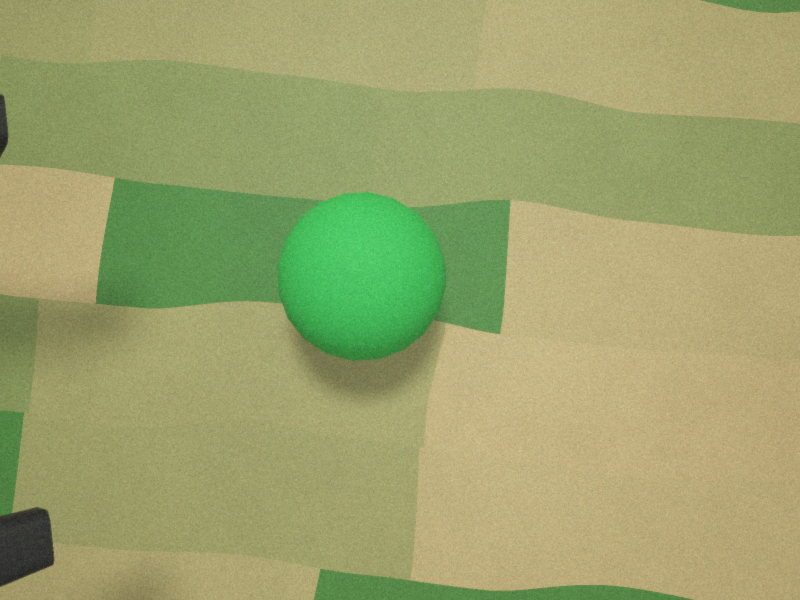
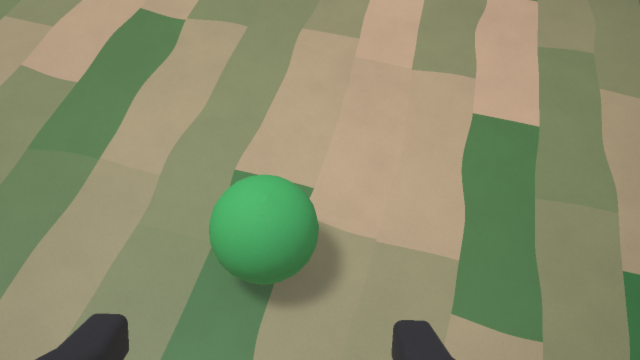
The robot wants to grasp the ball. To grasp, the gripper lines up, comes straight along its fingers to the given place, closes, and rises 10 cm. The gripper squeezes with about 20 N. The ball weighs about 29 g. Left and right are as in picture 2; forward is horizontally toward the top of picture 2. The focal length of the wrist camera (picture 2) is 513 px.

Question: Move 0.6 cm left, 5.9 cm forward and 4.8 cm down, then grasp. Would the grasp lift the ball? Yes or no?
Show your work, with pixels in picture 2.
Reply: Open fingertips: (175, 232) and (346, 236)
Their height above the table: 2.6 cm
Way in: clear.
The fingers overlap it by 1.7 cm from their tips.
Width at the pads: 4.2 cm
Once gripped, the pads press on it about 15° from head-on.
Weight: about 29 g
Center of mass: (264, 229)
The pads can hold that.
Answer: Yes
